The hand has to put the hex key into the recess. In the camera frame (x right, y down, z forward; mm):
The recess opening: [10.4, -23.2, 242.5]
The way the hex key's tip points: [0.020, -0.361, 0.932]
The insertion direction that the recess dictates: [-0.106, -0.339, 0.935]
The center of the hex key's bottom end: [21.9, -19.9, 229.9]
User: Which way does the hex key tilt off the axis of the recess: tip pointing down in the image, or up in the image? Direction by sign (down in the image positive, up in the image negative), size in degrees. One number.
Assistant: -1

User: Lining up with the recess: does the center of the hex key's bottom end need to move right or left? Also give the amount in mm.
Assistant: left, 10.1 mm

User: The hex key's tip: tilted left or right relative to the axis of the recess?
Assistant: right

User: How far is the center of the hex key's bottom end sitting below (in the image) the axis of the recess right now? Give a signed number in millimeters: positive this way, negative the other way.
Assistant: -1.2
